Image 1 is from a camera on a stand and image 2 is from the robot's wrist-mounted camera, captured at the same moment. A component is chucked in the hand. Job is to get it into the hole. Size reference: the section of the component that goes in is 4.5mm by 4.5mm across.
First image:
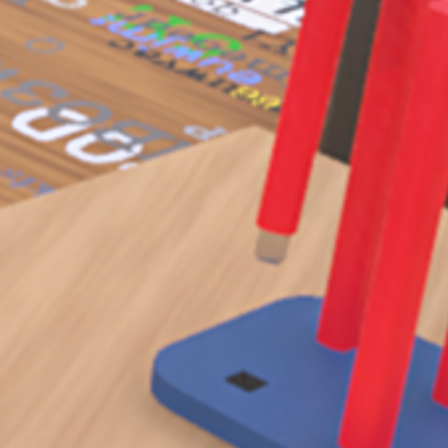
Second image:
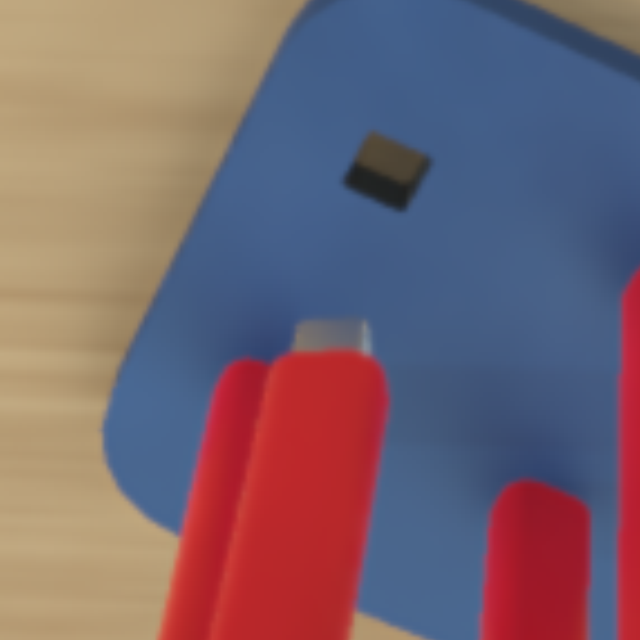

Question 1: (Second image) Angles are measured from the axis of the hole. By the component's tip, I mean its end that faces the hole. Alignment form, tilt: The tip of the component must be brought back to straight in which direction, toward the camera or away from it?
The tip must be brought back 3° away from the camera.
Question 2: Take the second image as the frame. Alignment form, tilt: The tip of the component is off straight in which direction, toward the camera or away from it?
The tip is off straight by 3° toward the camera.
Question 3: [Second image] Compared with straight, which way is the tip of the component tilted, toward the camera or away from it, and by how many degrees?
Toward the camera, 3°
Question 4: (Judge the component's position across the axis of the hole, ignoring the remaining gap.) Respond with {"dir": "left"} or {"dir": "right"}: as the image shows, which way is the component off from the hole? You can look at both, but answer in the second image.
{"dir": "left"}
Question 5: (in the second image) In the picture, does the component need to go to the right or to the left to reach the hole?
It needs to go to the right.
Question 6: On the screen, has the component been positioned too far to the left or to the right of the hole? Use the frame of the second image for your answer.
It has been positioned too far to the left.
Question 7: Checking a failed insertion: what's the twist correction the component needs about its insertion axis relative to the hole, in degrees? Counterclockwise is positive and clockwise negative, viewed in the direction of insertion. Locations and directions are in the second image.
-32°
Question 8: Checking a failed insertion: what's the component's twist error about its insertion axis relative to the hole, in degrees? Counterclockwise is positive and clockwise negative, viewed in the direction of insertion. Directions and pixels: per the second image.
32°
